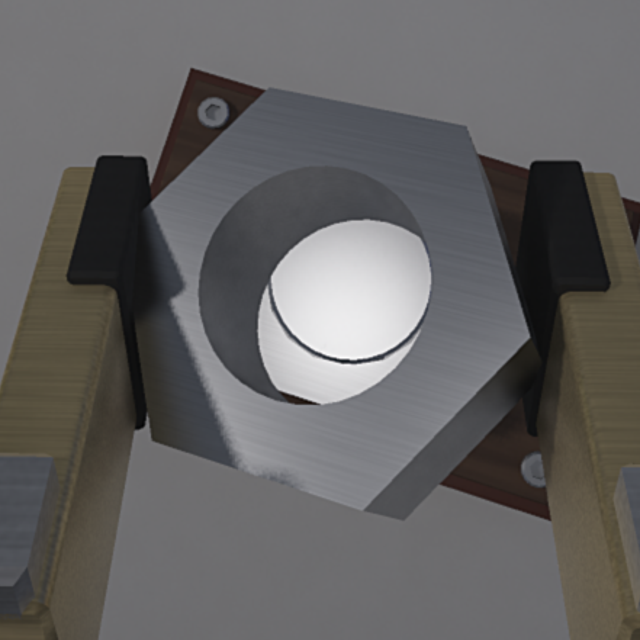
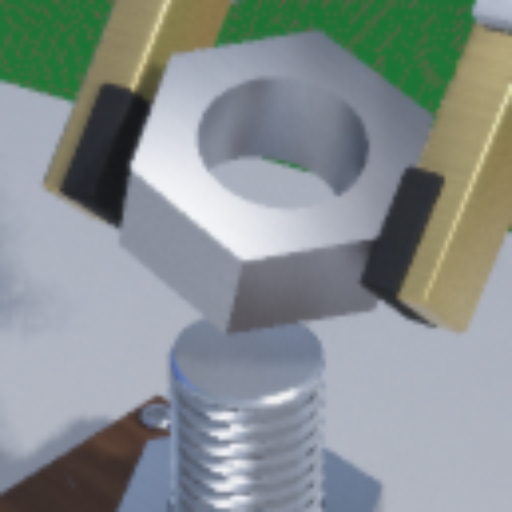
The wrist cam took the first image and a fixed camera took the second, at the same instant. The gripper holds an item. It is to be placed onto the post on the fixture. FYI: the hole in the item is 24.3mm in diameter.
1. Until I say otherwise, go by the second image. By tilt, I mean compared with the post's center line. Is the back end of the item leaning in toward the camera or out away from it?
toward
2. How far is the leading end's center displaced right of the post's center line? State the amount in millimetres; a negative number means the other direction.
+2.3
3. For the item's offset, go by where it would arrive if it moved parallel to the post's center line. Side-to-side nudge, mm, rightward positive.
-2.3 mm
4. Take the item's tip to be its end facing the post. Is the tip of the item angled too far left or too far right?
Too far left
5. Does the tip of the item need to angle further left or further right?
Further right
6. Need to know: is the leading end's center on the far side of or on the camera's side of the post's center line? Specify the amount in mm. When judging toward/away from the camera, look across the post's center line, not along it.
far side, 5.7 mm
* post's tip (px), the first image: [351, 276]
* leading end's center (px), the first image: [357, 321]
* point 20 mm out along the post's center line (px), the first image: [352, 269]
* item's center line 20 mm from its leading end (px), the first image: [313, 281]
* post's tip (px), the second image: [246, 353]
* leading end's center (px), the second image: [262, 220]
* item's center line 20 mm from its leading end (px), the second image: [281, 143]
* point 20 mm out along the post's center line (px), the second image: [247, 256]
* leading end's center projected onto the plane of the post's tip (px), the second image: [261, 329]
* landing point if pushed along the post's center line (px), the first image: [355, 322]
